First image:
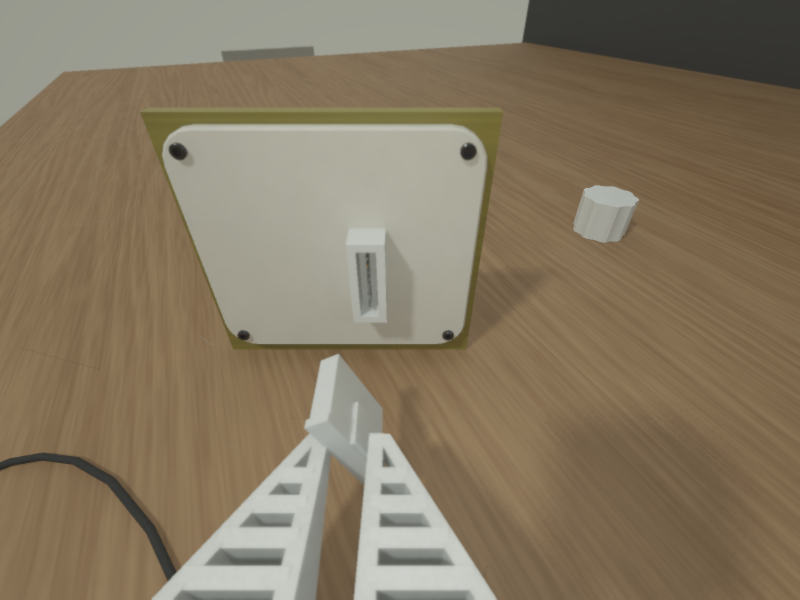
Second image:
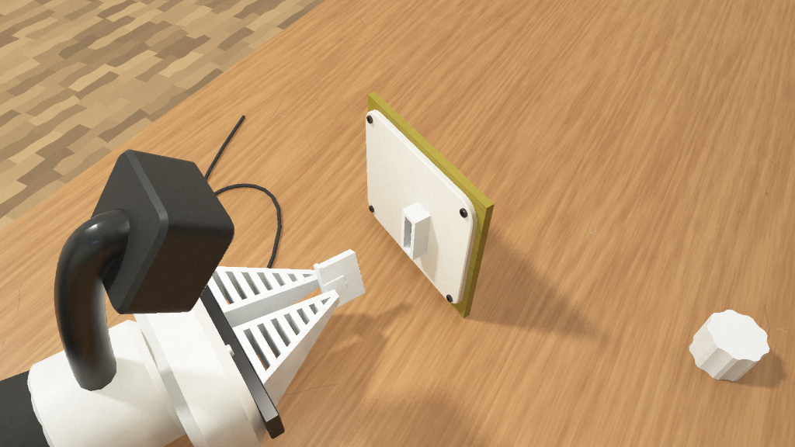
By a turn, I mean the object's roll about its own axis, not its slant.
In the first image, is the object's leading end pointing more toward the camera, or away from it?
away
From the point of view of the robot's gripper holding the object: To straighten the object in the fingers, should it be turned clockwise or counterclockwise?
clockwise
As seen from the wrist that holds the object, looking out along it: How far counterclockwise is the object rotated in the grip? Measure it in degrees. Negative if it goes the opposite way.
26
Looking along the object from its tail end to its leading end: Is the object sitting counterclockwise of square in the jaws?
yes
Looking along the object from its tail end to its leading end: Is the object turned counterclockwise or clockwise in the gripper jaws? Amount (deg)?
26° counterclockwise
